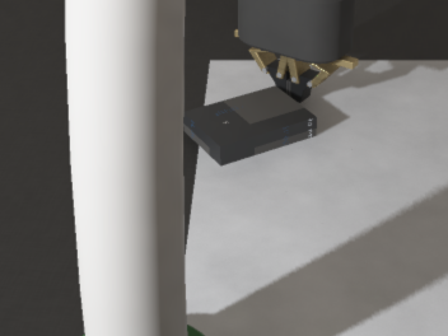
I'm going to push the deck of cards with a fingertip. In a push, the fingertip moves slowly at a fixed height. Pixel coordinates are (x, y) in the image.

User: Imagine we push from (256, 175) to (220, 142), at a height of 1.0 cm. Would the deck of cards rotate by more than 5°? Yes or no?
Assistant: Yes
